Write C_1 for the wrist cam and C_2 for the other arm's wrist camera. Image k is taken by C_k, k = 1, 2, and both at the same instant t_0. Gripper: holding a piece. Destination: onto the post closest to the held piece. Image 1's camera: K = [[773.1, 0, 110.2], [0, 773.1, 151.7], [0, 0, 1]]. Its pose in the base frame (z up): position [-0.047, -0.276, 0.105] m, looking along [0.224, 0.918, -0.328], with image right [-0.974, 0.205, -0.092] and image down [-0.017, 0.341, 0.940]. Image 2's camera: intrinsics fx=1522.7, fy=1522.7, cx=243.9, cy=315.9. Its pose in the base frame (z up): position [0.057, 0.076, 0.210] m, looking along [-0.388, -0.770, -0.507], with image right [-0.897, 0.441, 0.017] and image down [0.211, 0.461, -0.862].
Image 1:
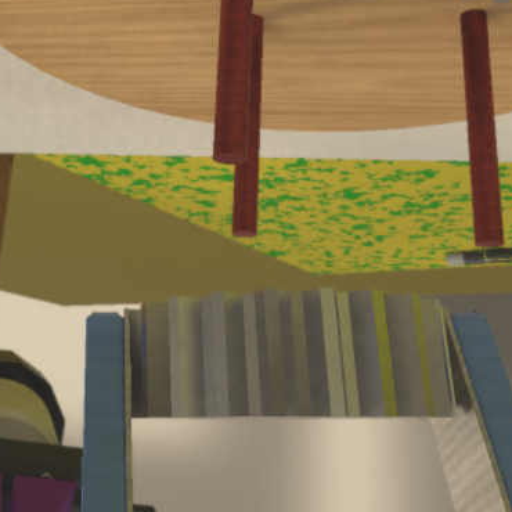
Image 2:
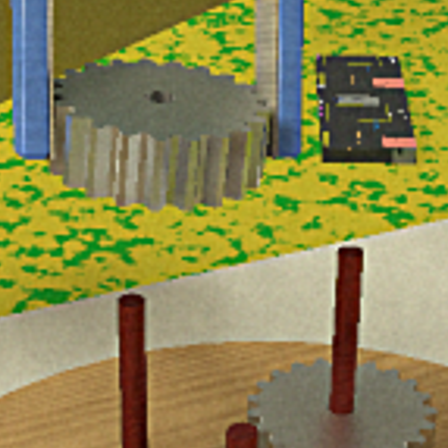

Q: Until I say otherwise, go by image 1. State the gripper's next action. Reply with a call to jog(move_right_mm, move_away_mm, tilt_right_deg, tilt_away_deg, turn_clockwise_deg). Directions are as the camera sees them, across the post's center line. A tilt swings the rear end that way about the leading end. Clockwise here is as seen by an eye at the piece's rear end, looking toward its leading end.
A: jog(-7.7, 6.8, -5, -1, 0)
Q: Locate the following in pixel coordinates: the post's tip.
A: (229, 159)
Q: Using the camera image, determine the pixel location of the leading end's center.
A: (278, 313)
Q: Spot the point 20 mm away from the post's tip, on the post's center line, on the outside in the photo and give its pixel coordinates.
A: (224, 286)
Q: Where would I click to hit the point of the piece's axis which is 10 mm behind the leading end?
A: (284, 389)
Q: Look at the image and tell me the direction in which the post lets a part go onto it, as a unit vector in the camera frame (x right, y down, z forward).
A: [0.09, -0.94, 0.33]
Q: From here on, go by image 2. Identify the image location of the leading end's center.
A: (154, 164)
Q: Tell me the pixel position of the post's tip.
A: (131, 300)
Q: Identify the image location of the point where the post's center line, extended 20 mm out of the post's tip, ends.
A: (129, 206)
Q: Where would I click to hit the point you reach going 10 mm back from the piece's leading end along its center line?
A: (158, 115)
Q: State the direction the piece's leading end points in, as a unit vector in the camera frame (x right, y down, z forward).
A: [-0.11, 0.87, 0.48]
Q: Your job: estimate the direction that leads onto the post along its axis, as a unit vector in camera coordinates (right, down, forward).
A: [-0.02, 0.86, 0.51]
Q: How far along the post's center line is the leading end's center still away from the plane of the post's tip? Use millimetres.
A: 24 mm
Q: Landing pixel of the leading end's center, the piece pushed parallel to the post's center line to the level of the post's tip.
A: (156, 277)
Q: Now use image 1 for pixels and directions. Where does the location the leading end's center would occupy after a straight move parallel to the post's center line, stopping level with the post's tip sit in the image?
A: (282, 145)
